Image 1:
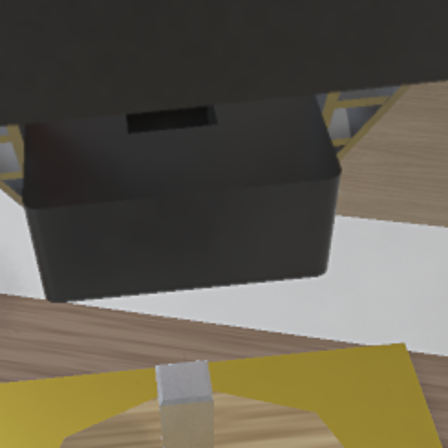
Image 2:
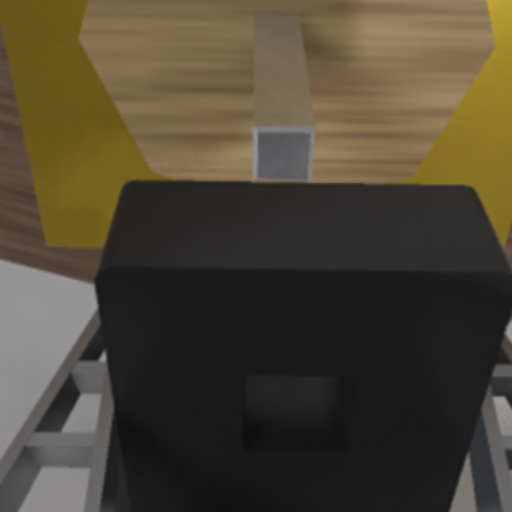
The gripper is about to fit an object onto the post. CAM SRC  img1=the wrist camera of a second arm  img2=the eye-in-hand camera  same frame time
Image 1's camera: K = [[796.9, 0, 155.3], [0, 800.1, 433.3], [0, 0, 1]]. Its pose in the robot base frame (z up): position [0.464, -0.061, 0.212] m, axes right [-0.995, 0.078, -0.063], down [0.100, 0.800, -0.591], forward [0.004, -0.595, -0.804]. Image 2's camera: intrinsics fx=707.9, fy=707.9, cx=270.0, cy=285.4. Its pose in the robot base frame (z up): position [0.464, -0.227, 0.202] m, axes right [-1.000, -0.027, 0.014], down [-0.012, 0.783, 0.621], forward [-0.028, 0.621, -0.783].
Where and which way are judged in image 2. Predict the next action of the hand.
It's lined up and straight, so guide it straight on.
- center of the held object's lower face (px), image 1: (174, 201)
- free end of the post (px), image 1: (183, 380)
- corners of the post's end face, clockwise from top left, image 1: (159, 365), (203, 360), (209, 395), (162, 400)
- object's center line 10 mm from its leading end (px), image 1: (171, 146)
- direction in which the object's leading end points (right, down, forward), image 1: [0.06, 0.59, 0.80]
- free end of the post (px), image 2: (283, 156)
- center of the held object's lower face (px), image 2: (292, 318)
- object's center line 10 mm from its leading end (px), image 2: (296, 372)
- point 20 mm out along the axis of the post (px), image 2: (286, 216)
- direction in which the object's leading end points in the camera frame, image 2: [-0.01, -0.62, 0.79]
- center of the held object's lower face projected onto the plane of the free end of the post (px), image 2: (283, 157)
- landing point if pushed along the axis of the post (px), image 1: (183, 381)
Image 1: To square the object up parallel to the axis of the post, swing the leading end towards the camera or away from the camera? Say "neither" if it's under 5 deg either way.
neither
